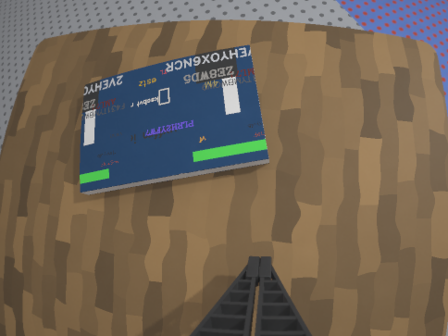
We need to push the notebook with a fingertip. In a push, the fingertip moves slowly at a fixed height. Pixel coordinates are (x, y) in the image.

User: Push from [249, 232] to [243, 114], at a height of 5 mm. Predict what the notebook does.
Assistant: It slides, and turns counterclockwise by about 20° (seen from above).
